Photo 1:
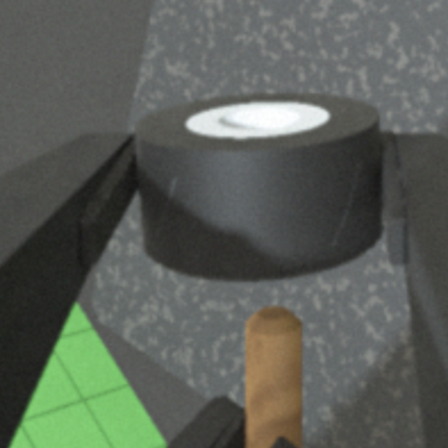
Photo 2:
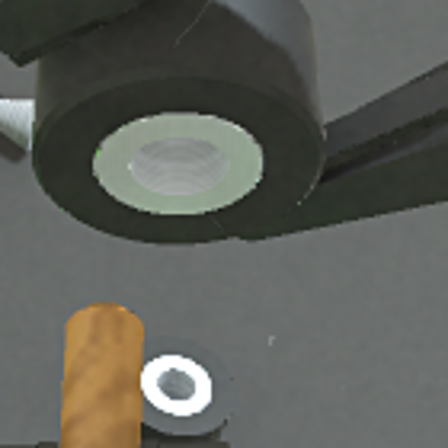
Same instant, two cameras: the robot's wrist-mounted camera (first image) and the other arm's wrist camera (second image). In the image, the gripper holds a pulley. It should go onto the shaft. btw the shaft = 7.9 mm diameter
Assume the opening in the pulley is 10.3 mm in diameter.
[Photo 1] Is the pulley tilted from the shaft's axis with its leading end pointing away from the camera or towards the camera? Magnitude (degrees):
0°
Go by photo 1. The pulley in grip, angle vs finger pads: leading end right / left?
right
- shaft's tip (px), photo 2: [105, 314]
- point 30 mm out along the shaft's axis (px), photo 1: [272, 101]
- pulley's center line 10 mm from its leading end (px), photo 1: [260, 163]
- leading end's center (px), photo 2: [179, 167]
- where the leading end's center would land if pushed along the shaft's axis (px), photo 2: [178, 278]
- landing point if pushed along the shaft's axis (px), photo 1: [265, 343]
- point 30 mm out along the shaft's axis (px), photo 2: [113, 95]
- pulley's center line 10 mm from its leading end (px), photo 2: [177, 93]
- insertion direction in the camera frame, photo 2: [0.02, 0.81, -0.58]
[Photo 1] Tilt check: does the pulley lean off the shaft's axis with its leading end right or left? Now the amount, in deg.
2° right
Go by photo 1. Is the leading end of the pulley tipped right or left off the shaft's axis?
right
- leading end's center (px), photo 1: [264, 238]
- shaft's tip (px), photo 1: [273, 312]
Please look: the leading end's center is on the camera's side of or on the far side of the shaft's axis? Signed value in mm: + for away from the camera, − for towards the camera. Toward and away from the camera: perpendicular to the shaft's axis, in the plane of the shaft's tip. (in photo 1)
-10.0
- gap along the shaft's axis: 14.2 mm
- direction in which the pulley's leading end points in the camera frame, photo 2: [0.04, 0.83, -0.55]
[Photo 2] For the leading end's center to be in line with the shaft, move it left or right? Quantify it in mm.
7.4 mm left
